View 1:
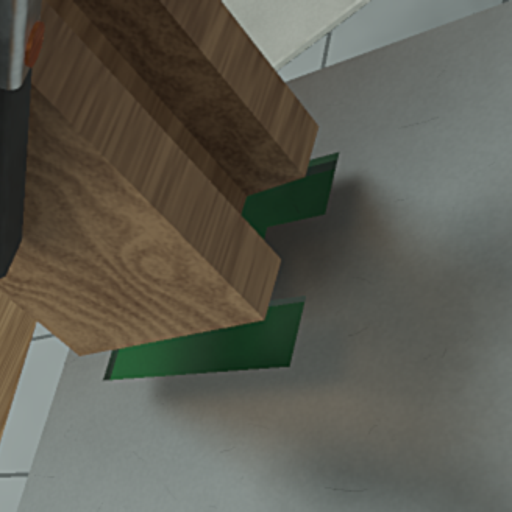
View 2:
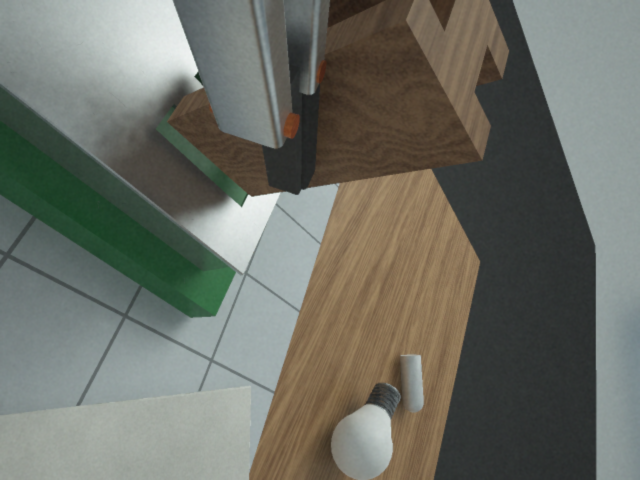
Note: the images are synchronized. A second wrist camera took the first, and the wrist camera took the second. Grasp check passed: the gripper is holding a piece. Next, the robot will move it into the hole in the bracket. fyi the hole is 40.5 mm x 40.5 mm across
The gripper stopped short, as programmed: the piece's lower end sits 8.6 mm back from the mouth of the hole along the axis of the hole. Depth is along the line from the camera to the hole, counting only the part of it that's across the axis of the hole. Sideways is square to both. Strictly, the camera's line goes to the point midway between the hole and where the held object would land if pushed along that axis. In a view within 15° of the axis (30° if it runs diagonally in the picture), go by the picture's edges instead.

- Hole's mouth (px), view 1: (214, 272)
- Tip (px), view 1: (194, 246)
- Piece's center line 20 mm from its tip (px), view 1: (119, 170)
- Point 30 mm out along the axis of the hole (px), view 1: (103, 177)
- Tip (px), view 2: (236, 120)
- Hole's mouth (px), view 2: (225, 132)
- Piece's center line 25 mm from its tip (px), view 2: (285, 103)
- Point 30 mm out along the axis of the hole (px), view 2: (282, 104)
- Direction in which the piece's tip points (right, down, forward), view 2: [-0.74, 0.04, 0.67]
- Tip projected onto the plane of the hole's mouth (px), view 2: (221, 127)
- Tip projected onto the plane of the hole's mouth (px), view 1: (223, 271)
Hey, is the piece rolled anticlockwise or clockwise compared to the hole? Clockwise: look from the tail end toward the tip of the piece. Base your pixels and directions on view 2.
Anticlockwise
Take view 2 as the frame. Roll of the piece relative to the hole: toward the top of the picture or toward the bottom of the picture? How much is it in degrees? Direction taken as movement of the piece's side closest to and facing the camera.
3.2° down
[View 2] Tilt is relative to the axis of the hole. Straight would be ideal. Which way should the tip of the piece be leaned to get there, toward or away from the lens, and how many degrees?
Toward the lens, 5.1°
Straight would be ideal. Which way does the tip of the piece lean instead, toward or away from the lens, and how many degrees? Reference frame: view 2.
Away from the lens, 5.1°
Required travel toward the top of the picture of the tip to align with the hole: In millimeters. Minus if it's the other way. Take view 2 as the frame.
-1.9
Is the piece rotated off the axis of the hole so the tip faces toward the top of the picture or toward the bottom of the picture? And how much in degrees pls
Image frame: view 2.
4.2° up
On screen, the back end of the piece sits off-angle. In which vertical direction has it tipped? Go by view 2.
Down
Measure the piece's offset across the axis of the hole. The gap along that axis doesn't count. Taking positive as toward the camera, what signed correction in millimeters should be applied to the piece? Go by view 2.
-0.7 mm
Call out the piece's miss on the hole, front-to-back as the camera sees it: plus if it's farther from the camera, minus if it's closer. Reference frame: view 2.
-0.7 mm
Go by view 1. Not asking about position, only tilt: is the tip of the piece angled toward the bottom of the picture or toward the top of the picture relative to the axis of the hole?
Down
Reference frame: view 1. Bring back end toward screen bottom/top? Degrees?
Toward screen bottom, 3.8°
